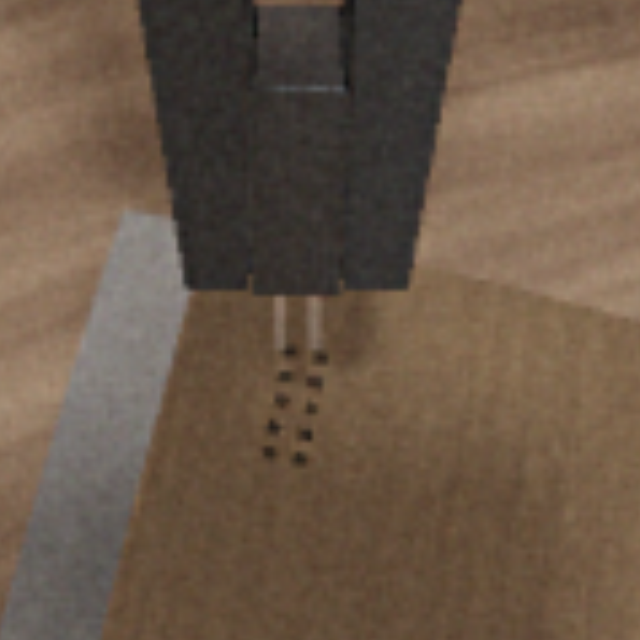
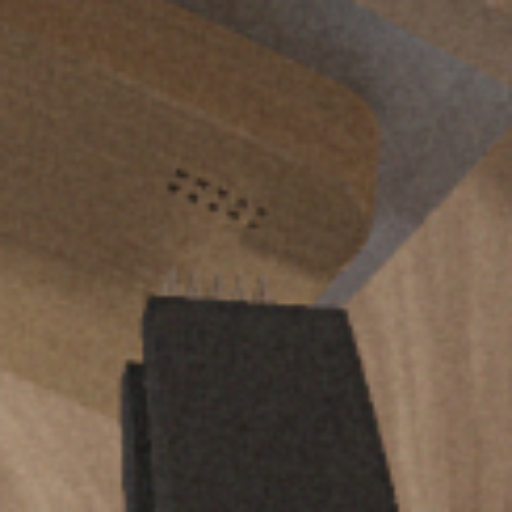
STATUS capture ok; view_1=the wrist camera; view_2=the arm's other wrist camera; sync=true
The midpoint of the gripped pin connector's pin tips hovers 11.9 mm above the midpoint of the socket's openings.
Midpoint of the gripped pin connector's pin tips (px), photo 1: x=296, y=305
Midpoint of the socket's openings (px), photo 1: x=295, y=403
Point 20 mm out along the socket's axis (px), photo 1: x=323, y=262
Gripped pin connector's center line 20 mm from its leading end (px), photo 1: x=298, y=73
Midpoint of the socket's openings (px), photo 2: x=217, y=200
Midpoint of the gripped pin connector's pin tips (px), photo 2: x=214, y=281
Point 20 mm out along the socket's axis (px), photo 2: x=178, y=344
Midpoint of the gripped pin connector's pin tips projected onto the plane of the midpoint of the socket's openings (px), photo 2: x=234, y=199
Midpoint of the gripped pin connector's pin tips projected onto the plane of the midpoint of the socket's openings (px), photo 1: x=283, y=384
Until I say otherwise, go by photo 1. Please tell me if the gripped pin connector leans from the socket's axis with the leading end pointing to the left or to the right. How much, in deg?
Right, 7.6 degrees
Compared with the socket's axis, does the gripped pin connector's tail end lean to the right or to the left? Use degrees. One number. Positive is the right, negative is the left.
-7.6
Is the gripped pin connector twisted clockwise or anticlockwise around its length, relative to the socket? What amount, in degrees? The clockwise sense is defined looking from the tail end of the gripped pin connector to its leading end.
Anticlockwise, 9.3 degrees
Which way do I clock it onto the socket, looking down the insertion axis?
Clockwise
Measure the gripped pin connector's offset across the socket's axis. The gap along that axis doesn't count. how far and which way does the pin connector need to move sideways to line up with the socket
1.3 mm right
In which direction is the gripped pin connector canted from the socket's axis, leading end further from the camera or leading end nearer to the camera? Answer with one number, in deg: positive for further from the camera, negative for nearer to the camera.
-17.9
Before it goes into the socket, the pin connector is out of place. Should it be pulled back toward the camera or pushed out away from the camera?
Pulled back
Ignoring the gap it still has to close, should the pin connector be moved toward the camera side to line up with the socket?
Yes
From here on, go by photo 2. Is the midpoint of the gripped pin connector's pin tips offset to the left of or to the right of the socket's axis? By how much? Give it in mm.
Right, 1.9 mm
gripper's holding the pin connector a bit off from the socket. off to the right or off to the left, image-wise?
to the right
